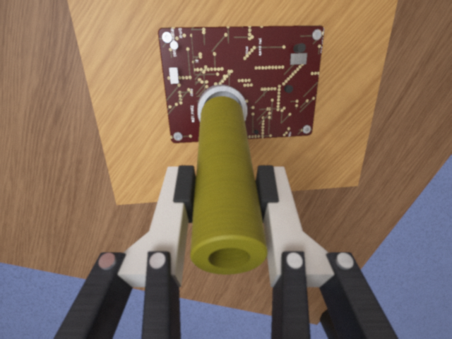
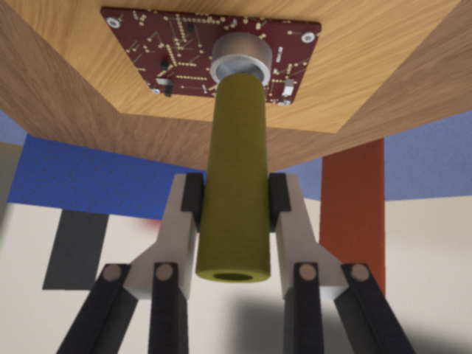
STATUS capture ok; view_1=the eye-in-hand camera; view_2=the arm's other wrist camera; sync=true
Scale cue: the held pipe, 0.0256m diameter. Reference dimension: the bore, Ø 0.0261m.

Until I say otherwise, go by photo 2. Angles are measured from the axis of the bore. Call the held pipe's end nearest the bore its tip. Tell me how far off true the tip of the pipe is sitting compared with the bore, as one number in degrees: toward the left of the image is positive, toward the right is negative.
3°
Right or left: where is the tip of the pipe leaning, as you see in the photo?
left
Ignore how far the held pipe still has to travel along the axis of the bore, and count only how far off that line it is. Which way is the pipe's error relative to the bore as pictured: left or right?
Right
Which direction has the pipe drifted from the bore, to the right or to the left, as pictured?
It has drifted to the right.
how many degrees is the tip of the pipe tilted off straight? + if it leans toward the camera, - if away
-20°
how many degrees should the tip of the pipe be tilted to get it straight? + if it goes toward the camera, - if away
+20°
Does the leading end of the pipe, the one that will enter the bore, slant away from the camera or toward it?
away
